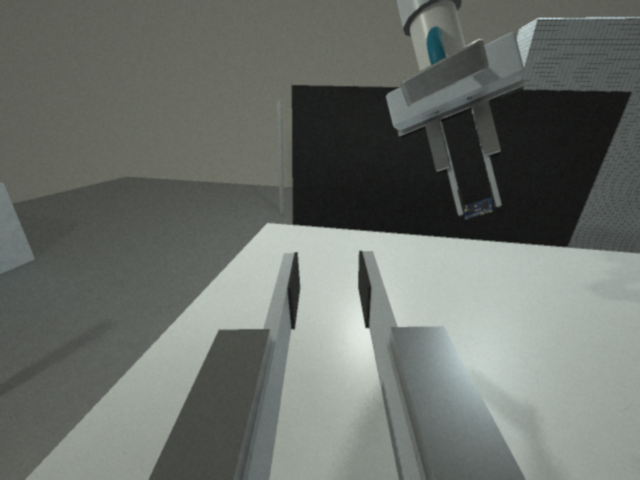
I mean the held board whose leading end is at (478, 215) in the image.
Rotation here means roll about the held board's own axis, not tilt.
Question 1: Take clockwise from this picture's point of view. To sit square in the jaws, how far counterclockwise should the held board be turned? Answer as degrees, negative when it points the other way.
-7
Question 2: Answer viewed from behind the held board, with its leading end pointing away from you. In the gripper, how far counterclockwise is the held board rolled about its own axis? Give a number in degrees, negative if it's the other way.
-7
